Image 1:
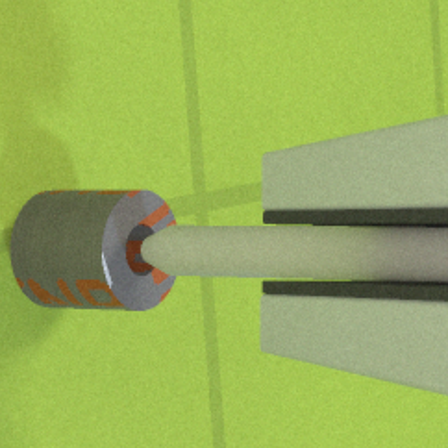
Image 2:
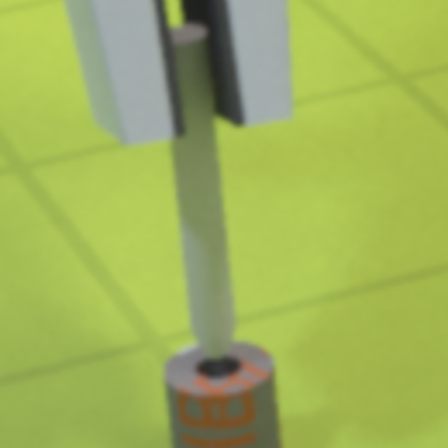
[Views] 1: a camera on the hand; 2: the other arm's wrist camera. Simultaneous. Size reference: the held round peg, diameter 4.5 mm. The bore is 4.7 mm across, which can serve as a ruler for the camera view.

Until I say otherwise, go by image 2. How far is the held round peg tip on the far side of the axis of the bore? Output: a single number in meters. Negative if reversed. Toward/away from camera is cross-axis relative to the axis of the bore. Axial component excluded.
0.0006
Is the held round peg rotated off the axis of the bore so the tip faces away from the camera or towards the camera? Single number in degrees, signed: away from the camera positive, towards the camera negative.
-1
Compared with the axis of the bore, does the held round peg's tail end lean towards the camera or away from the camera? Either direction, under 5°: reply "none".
none
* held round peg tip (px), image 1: [149, 250]
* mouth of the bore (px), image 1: [142, 250]
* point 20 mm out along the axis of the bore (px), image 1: [326, 252]
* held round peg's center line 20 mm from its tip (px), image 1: [333, 252]
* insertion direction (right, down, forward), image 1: [-0.86, -0.01, 0.52]
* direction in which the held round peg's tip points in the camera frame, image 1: [-0.85, -0.01, 0.53]
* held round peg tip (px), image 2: [216, 352]
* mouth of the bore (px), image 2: [218, 367]
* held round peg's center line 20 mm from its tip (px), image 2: [196, 166]
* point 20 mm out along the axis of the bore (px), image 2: [199, 183]
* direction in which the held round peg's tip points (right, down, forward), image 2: [0.10, 0.89, 0.45]
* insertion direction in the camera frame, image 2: [0.09, 0.88, 0.47]
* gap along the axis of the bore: 0.0013 m
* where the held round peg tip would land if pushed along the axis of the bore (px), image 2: [217, 364]
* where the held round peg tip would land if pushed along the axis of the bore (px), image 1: [138, 249]
